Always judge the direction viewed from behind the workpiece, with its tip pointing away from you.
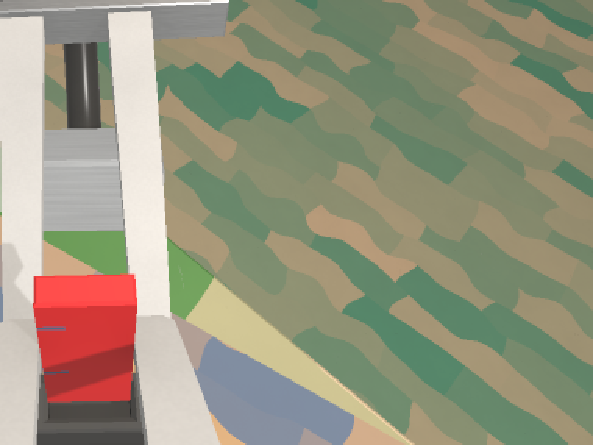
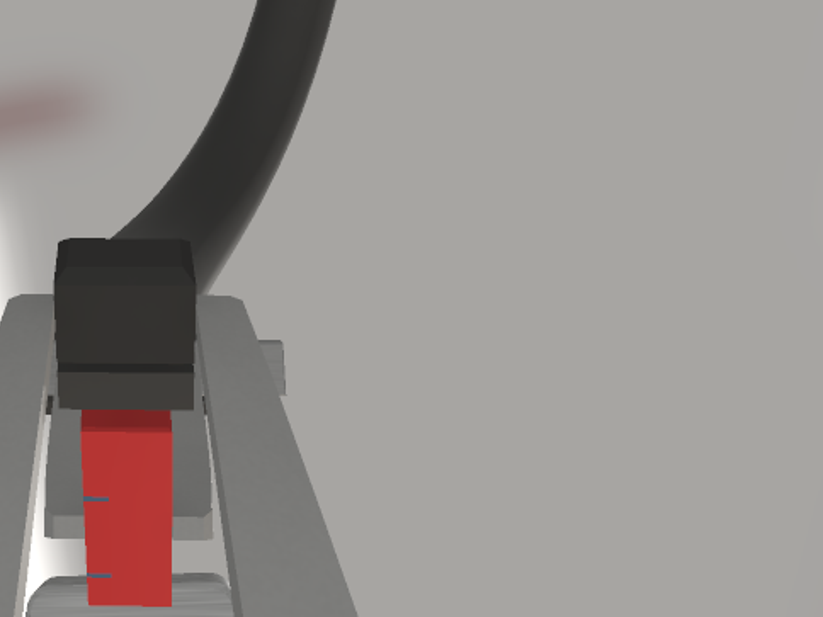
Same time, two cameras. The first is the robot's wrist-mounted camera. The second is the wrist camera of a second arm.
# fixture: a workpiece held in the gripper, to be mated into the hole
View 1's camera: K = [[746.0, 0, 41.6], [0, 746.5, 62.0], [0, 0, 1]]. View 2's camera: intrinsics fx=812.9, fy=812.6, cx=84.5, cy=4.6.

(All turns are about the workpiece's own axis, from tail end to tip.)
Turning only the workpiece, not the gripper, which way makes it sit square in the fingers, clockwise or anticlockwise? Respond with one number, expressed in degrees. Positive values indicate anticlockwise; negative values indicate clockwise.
0.0
